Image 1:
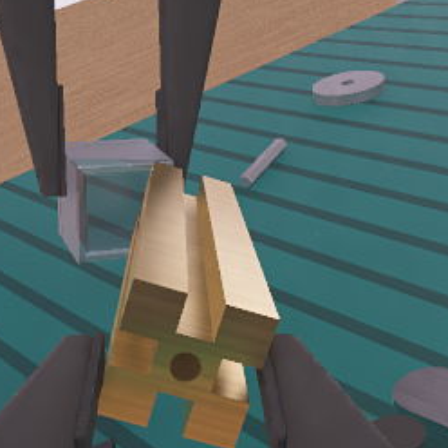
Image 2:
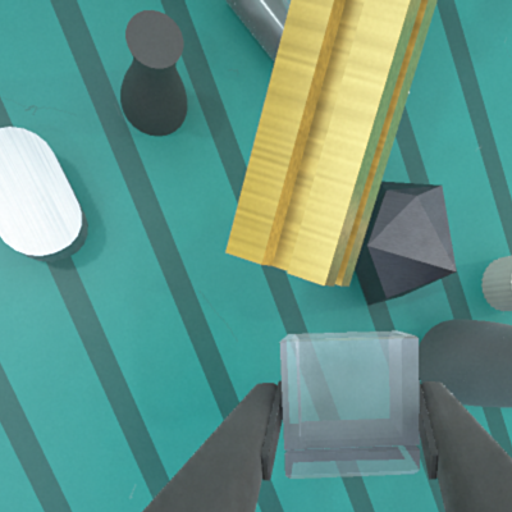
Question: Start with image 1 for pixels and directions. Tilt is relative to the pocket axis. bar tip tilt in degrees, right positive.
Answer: 18
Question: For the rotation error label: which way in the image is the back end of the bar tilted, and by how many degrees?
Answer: Left, 18°
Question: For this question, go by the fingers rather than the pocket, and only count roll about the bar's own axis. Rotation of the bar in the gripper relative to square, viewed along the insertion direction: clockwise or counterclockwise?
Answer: Clockwise
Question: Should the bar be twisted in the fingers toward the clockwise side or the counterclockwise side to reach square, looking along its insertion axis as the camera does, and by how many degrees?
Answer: the counterclockwise side, 17 degrees
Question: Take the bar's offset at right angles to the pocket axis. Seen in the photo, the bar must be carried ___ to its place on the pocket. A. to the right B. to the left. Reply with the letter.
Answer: B
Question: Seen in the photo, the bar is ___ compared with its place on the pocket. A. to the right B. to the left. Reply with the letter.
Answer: A
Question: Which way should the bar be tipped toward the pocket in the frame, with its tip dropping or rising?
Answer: rising
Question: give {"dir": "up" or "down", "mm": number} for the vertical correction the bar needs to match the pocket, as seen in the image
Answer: {"dir": "down", "mm": 4}
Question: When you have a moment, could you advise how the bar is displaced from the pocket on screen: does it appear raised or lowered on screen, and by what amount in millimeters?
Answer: Raised, 4 mm
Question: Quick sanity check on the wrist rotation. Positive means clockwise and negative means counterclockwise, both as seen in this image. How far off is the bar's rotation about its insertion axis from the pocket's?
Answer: 16°
